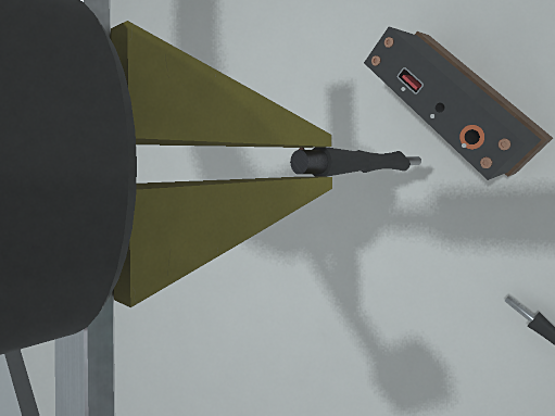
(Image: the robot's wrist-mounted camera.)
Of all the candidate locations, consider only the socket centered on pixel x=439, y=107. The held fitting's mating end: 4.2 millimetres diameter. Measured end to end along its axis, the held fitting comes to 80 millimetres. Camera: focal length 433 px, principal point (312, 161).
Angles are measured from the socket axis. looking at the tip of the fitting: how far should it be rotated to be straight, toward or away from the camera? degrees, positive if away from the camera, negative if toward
+3°

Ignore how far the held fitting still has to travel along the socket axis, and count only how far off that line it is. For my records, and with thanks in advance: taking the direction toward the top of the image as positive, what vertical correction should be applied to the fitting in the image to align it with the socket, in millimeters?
+23 mm

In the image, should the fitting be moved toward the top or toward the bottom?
Top

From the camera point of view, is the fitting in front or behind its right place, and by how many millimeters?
Behind, 12 mm

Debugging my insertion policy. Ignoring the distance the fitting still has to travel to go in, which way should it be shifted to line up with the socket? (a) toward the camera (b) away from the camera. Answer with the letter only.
a

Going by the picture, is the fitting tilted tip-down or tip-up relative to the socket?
tip-down

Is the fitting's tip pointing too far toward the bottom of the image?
Yes
